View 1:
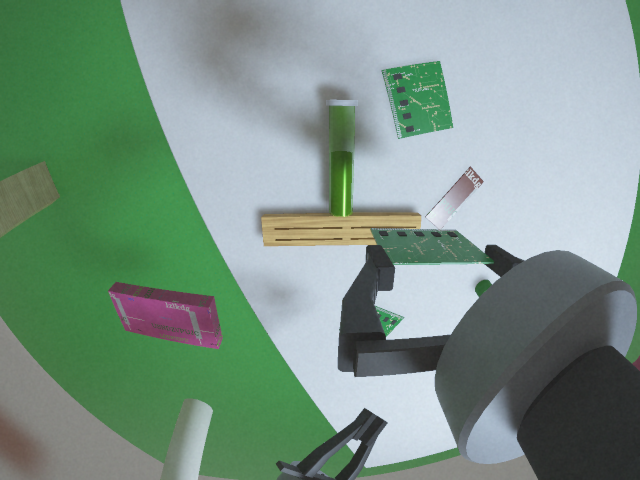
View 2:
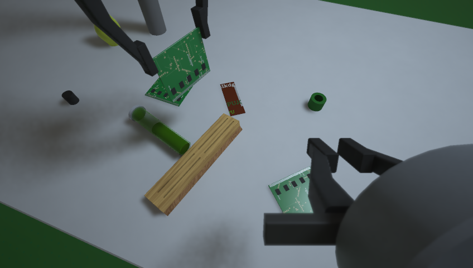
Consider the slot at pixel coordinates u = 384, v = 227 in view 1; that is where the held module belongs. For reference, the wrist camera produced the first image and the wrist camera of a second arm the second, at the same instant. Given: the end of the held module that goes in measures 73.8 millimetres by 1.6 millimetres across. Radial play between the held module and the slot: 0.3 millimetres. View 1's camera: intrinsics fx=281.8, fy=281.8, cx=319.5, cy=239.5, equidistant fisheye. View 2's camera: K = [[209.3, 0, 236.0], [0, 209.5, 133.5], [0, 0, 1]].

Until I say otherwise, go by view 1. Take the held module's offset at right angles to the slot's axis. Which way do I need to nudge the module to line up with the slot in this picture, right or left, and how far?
Left, 6 mm
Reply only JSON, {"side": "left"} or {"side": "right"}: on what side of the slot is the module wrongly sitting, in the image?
{"side": "right"}
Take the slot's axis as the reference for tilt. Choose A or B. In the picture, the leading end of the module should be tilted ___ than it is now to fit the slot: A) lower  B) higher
A
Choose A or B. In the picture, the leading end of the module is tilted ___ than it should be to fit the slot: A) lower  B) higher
B
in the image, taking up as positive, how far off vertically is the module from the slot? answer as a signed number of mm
+22 mm
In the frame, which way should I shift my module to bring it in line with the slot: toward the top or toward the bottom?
bottom
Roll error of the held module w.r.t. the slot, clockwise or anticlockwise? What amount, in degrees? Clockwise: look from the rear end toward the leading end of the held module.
clockwise, 1 degree
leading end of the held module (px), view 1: [414, 229]
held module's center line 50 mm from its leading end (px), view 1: [436, 254]
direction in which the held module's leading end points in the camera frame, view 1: [0.03, -0.35, 0.94]
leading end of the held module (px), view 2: [192, 86]
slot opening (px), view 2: [213, 133]
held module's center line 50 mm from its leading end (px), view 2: [180, 53]
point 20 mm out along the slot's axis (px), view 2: [211, 125]
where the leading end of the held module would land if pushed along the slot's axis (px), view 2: [206, 124]
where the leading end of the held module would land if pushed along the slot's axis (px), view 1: [391, 207]
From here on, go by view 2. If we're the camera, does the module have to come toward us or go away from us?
toward us
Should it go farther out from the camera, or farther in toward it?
Farther in toward the camera, 22 mm.
